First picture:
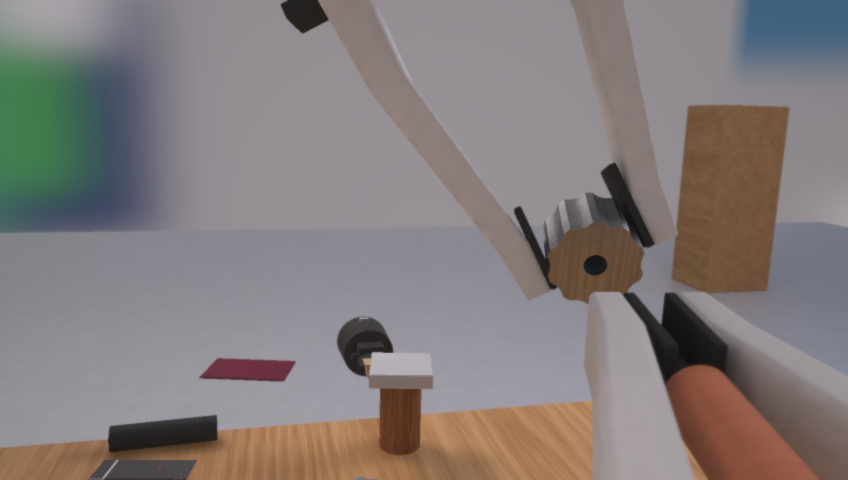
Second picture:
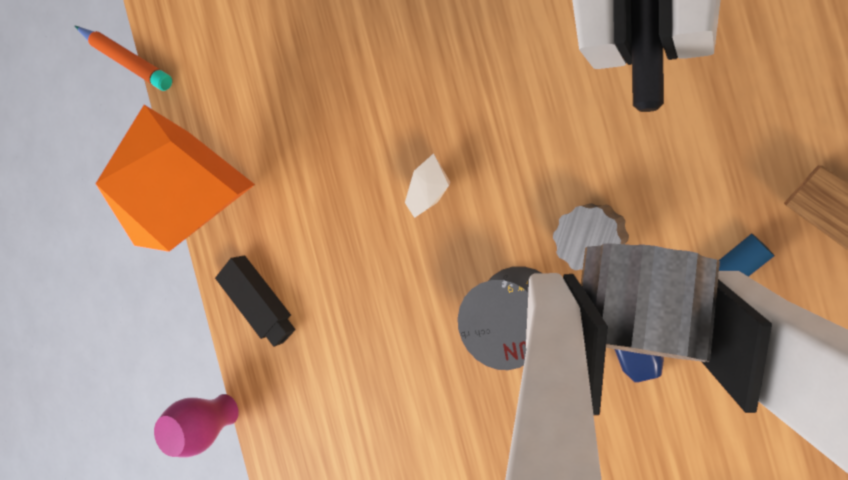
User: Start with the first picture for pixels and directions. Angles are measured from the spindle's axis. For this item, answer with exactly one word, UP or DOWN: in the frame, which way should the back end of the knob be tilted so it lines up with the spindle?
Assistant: DOWN

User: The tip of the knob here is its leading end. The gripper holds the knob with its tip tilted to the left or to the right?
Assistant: The tip is tilted to the left.

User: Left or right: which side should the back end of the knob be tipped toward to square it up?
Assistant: Left
